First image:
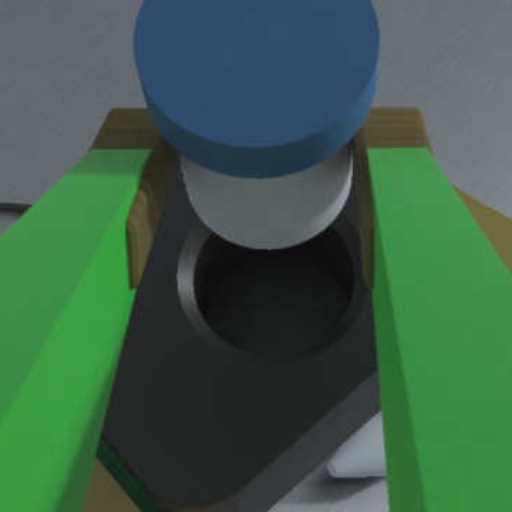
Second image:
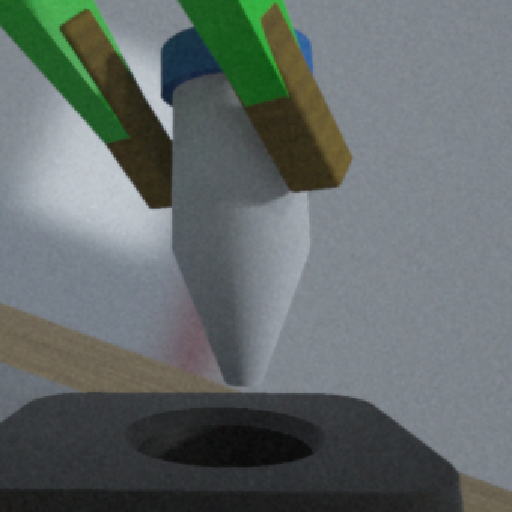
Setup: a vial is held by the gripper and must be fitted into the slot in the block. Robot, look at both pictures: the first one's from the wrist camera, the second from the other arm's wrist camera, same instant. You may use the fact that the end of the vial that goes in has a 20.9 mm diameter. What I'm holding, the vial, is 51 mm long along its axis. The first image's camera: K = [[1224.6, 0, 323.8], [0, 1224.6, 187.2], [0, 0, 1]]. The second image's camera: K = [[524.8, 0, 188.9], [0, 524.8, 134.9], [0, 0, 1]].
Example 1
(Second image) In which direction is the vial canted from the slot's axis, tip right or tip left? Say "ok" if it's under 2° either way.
ok
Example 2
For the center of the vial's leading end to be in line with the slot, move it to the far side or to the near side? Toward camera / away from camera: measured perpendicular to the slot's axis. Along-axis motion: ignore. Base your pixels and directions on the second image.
Near side
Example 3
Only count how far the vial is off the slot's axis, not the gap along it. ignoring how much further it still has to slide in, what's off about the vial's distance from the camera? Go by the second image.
it's too far
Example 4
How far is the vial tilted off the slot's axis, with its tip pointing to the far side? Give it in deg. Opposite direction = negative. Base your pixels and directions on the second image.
0
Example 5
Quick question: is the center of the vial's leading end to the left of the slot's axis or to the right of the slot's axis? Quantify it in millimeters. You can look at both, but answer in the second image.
3 mm right
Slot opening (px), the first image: (273, 273)
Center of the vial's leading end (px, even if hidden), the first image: (273, 229)
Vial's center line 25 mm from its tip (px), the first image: (266, 149)
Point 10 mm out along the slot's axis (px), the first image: (270, 246)
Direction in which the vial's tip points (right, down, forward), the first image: [0.00, 0.42, 0.91]
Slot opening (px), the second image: (223, 431)
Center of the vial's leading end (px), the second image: (243, 382)
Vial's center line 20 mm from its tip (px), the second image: (239, 240)
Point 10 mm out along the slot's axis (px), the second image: (222, 352)
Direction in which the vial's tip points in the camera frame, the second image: [0.00, 0.97, -0.26]
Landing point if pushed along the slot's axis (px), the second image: (244, 425)
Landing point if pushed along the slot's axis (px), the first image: (275, 244)
